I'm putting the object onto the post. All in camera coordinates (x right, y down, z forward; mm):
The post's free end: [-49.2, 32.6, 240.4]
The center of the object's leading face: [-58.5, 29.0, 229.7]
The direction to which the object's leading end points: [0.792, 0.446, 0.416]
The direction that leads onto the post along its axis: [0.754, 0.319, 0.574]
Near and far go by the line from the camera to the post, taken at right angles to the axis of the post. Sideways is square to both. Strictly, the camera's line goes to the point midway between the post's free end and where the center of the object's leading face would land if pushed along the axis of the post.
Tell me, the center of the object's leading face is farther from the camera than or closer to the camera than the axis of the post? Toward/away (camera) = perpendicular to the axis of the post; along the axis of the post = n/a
Closer
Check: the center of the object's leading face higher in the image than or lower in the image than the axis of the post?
Lower
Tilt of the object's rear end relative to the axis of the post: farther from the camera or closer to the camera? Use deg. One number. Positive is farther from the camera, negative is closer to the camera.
9
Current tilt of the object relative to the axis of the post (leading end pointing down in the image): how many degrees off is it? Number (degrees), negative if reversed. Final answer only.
8
